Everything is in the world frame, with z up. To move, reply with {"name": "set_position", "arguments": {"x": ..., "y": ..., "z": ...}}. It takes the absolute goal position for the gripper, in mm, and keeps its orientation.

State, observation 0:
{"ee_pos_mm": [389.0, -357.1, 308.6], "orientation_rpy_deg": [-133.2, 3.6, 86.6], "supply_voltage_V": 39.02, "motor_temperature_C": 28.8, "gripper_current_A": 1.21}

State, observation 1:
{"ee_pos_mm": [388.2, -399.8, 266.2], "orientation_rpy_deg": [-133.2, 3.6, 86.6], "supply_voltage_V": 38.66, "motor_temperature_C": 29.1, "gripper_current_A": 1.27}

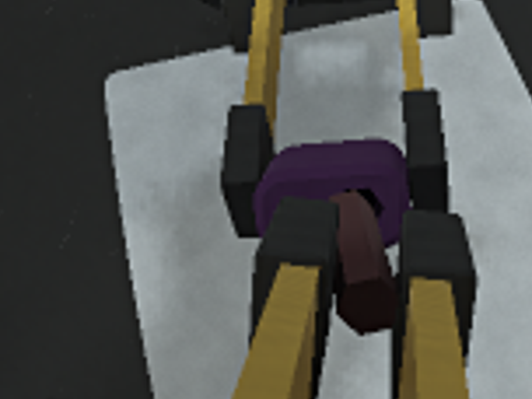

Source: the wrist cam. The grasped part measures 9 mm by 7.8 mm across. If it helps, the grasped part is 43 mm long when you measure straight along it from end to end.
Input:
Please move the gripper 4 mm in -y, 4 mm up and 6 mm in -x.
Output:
{"name": "set_position", "arguments": {"x": 382.2, "y": -403.8, "z": 270.2}}
